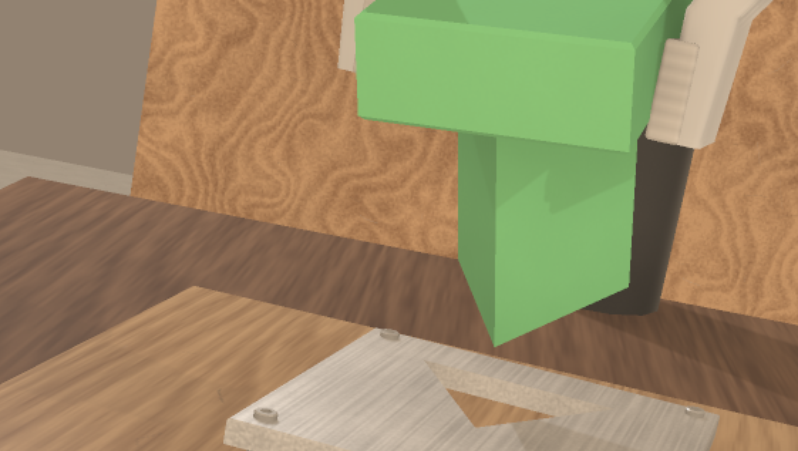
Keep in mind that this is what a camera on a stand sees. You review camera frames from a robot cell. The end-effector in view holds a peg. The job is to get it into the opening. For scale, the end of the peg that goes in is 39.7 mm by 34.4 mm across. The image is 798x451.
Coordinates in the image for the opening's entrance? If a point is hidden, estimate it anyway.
(504, 397)
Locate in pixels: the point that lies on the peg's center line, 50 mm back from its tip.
(531, 78)
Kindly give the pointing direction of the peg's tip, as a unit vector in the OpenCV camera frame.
[0.00, 0.86, 0.50]
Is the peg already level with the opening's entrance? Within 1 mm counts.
No
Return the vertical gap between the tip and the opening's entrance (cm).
2.24 cm
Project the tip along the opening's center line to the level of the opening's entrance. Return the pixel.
(507, 393)
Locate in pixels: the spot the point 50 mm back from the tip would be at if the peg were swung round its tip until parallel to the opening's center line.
(573, 68)
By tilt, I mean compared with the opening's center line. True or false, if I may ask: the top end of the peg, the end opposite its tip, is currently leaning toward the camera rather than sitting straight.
True
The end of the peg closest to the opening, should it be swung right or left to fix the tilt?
It should be swung left.
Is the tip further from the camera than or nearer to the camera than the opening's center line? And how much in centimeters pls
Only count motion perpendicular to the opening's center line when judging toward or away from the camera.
Further, 0.35 cm
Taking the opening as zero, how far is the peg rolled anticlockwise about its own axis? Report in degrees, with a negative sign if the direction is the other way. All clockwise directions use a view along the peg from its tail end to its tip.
-3
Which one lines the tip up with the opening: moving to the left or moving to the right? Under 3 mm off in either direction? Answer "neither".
neither
